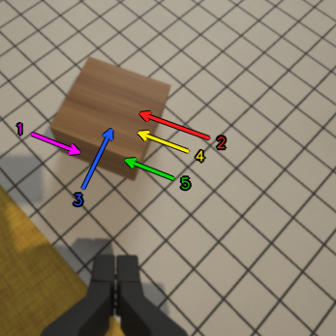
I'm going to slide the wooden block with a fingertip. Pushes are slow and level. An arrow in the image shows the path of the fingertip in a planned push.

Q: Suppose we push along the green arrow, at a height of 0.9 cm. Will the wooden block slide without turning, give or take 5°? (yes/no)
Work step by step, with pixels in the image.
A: The push goes from (172, 178) to (126, 160).
In the image, it goes mostly left.
The center of mass is at (112, 120). Projected to the push's height, it's at (112, 127).
The push's line passes below the center of mass.
Pushing left, below the center of mass, turns it clockwise.
Answer: no
